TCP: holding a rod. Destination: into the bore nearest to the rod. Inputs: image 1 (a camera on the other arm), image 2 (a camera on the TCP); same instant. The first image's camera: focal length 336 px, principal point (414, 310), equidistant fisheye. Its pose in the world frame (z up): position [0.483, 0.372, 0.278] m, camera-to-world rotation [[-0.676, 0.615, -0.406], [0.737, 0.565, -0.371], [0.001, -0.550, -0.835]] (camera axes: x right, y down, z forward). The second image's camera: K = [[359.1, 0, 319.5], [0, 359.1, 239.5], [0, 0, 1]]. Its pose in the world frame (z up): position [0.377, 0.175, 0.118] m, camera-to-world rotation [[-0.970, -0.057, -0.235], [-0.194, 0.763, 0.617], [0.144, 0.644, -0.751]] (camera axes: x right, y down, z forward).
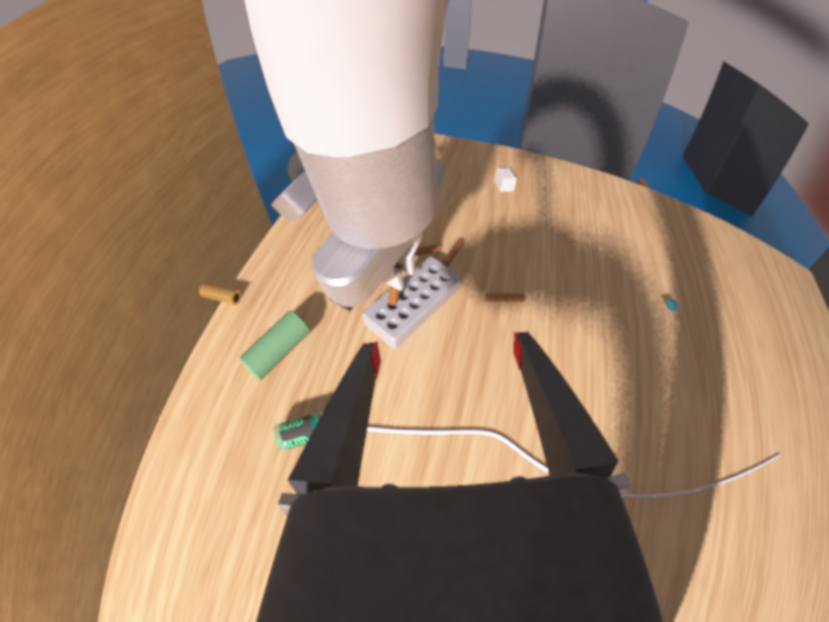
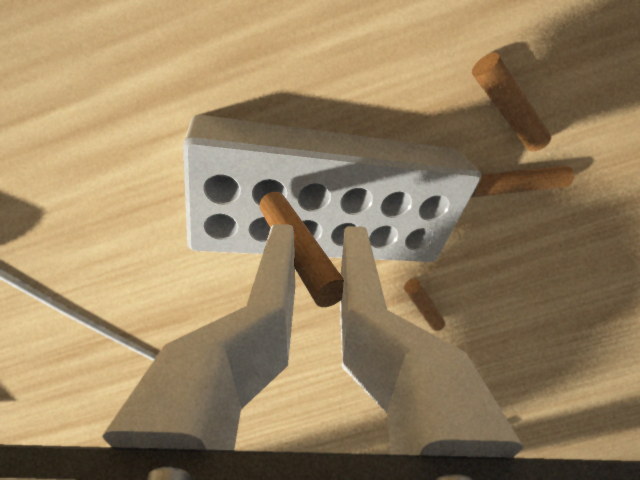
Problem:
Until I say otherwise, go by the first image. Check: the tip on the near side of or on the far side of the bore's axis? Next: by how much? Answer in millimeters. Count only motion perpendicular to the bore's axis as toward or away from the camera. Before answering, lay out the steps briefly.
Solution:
The first image: tip at (393, 301), bore at (392, 305)
The second image: tip at (272, 204), bore at (269, 193)
Let g be the gap along the axis, d the offset away from the first image's camera, and s the offset to the right in the first image
s ≈ 0.8 mm
In the first image it looks 3.1 mm out along the axis: 0.57 g + 0.82 d = 3.1
In the second image it looks 3.1 mm out along the axis: 0.54 g - 0.53 d + 0.65 s = 3.1
Solving: g = 5.0 mm, d = 0.3 mm
=> 0.3 mm to the far side

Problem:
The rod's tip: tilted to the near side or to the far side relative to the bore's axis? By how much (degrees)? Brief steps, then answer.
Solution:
Tip at (393, 301)
30 mm back along its center line: (396, 275)
If it were straight, that would be at (391, 281)
The difference has a component of 6.4 px to the far side
At about 0.91 px/mm, that's 6.4 / 0.91 = 7.0 mm
Its tail end leans asin(7.0 / 30) = 13° that way, so its tip points to the near side
=> 13° to the near side

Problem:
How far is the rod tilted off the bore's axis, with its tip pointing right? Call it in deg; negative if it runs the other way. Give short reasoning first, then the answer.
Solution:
Tip at (393, 301)
30 mm back along its center line: (396, 275)
If it were straight, that would be at (391, 281)
The difference has a component of 5.9 px right
At about 1.17 px/mm, that's 5.9 / 1.17 = 5.0 mm
Its tail end leans asin(5.0 / 30) = 10° that way, so its tip points left
=> -10

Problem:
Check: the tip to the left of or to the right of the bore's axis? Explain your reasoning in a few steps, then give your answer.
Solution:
Tip at (393, 301), bore at (392, 305)
Gap along the axis ≈ 5.1 mm
Pushed straight in, it lands at (393, 304)
Its miss has a component of 0.9 px right
Scale that way ≈ 1.07 px/mm
Offset = 0.9 / 1.07 = 0.8 mm
=> right

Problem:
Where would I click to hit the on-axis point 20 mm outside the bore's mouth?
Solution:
(391, 292)

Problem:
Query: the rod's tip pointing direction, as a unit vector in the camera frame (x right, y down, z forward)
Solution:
[-0.14, 0.74, 0.66]

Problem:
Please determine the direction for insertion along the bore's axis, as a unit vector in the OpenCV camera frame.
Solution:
[0.00, 0.55, 0.84]

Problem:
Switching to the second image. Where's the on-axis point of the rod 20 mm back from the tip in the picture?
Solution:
(297, 241)

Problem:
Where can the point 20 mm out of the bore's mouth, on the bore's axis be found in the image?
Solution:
(272, 233)

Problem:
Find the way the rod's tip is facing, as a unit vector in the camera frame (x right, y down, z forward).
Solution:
[-0.42, -0.58, 0.69]

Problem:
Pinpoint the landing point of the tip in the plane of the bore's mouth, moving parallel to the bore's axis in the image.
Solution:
(272, 195)

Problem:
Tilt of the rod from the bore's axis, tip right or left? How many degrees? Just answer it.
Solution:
17° left
